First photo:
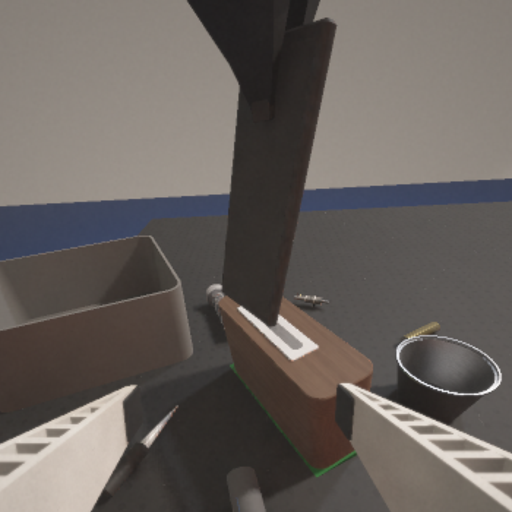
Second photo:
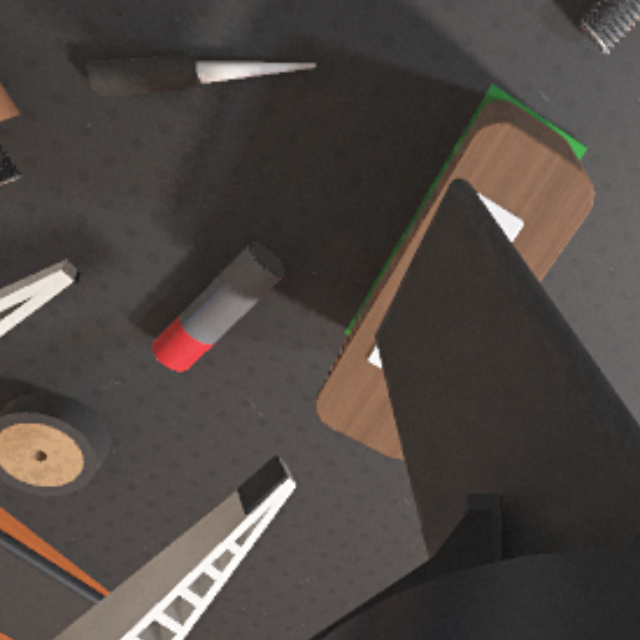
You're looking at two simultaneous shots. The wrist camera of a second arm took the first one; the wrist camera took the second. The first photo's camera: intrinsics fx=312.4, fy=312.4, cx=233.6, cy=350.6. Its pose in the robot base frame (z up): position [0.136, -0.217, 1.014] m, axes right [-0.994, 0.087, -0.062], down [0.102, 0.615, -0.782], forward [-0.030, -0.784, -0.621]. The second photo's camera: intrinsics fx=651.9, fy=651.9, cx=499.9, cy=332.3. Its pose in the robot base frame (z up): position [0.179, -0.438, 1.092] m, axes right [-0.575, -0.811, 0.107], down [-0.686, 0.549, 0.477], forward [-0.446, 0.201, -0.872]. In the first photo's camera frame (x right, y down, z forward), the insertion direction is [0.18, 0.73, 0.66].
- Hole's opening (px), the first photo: (273, 325)
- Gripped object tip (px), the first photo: (246, 307)
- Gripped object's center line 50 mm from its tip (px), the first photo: (257, 225)
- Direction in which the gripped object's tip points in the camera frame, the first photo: [-0.11, 0.84, 0.53]
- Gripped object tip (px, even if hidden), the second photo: (420, 264)
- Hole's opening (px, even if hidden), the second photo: (441, 295)
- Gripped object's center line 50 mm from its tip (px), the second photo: (460, 360)
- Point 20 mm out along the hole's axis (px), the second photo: (435, 319)
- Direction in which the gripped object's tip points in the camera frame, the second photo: [-0.28, -0.54, 0.80]
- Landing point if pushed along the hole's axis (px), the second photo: (426, 250)
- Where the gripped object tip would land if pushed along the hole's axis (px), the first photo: (249, 325)
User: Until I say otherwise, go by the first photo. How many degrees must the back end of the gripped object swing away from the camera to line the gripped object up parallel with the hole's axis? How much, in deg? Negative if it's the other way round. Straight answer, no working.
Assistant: -10
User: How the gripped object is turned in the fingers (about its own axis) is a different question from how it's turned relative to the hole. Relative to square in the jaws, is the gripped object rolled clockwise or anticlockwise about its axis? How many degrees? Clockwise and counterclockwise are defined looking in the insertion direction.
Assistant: Clockwise, 30°
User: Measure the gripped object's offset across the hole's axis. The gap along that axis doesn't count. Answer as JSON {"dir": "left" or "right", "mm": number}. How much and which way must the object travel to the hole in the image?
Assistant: {"dir": "right", "mm": 15.3}
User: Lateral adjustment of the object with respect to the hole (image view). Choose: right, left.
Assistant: Right
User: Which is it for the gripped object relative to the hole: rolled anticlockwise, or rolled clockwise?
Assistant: Anticlockwise
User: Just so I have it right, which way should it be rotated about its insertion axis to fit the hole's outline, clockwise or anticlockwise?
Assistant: Clockwise
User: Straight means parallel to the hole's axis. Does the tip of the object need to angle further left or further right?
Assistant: Further right
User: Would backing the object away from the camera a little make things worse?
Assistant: Yes
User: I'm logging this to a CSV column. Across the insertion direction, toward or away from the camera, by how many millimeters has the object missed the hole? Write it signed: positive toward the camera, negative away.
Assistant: -4.3
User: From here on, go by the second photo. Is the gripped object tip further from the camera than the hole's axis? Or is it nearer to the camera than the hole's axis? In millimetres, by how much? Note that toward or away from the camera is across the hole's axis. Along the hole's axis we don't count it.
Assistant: Nearer, 13.1 mm
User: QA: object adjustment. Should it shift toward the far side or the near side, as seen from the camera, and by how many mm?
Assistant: Far side, 13.1 mm
